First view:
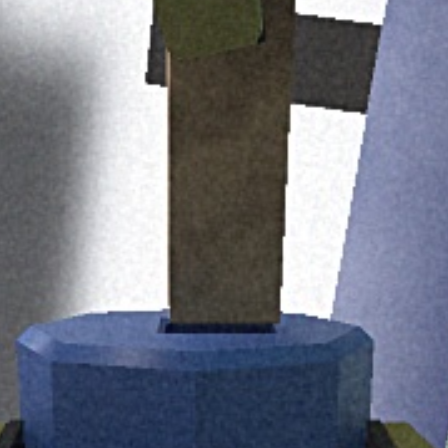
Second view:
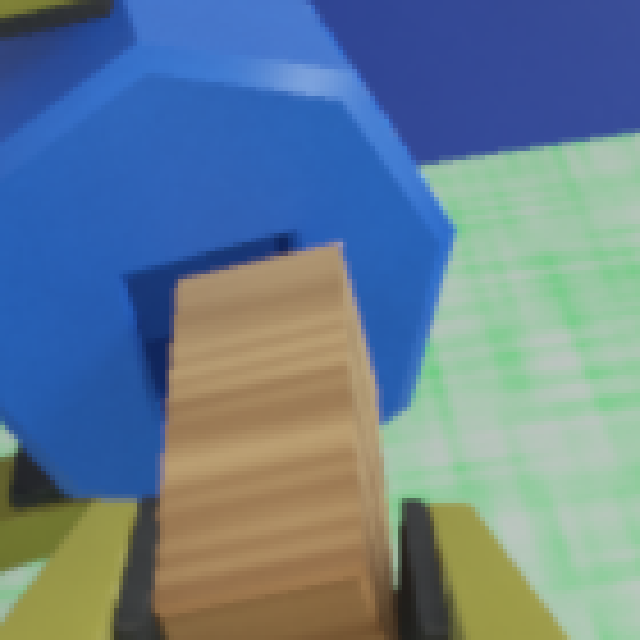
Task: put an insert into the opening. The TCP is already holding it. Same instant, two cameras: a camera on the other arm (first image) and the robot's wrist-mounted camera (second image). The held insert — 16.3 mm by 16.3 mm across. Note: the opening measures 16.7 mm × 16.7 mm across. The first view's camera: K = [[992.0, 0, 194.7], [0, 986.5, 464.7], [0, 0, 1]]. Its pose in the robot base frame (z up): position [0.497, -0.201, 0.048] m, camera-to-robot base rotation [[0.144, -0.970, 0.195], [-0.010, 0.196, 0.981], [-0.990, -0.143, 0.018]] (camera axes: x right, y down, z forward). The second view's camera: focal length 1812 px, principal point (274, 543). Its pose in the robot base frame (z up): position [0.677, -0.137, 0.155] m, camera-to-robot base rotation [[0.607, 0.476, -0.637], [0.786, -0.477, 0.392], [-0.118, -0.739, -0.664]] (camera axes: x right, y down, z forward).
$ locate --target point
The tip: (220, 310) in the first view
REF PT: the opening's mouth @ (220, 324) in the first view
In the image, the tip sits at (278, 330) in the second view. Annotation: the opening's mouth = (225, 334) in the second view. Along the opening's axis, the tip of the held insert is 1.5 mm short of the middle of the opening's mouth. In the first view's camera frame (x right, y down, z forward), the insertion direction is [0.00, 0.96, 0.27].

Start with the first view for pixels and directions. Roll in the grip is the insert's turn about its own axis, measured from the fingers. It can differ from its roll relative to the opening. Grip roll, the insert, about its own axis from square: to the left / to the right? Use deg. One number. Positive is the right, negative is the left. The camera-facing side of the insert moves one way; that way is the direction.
15
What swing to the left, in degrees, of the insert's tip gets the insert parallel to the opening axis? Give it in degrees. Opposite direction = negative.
-1
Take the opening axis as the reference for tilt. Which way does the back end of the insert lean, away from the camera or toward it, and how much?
Toward the camera, 9 degrees.
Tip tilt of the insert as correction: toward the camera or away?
As correction, the tip should be tilted 9° toward the camera.
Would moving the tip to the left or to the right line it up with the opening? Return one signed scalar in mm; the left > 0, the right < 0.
0.0
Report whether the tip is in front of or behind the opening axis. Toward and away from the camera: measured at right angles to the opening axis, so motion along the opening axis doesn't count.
behind
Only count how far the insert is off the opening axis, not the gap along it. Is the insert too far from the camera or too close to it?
Too far from the camera, by 5.2 mm.
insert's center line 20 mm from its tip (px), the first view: (223, 177)
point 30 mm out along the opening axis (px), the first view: (222, 113)
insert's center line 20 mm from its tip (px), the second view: (280, 436)
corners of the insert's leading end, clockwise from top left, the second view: (185, 281), (334, 246), (368, 376), (225, 408)
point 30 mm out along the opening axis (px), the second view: (275, 486)
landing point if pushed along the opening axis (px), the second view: (275, 323)
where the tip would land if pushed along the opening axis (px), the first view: (220, 320)
